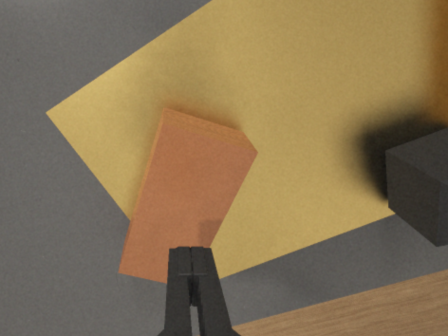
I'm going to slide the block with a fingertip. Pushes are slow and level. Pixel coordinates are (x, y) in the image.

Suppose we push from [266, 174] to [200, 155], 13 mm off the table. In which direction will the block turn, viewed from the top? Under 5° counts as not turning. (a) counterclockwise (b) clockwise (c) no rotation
a

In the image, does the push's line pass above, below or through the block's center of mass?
Above it

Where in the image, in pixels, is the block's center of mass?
[177, 206]
